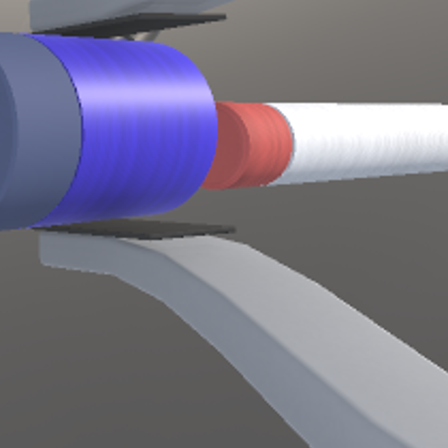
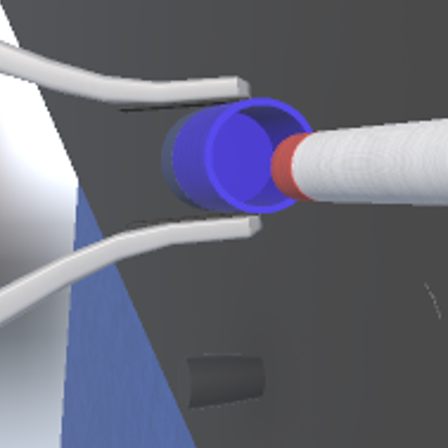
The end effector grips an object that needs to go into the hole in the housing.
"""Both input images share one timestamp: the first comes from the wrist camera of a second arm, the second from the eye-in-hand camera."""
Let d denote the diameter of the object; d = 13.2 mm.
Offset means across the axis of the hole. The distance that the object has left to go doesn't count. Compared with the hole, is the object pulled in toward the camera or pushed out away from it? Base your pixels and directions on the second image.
Pushed out

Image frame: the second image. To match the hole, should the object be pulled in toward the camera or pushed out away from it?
Pulled in
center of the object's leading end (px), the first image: (208, 146)
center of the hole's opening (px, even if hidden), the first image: (144, 128)
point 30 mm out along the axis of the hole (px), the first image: (259, 126)
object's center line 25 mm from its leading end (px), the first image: (293, 143)
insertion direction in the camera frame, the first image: [-0.66, 0.00, -0.75]
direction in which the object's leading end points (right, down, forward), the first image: [-0.66, 0.00, -0.75]
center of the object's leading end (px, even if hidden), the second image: (302, 167)
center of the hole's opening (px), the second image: (262, 155)
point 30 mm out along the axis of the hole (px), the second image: (308, 152)
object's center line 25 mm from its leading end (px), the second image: (346, 165)
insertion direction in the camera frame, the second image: [-0.49, 0.03, 0.87]
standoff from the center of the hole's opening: 18.8 mm
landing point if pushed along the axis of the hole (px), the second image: (273, 168)
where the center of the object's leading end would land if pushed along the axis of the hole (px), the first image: (133, 149)

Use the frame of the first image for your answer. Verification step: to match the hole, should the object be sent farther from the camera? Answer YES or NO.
NO
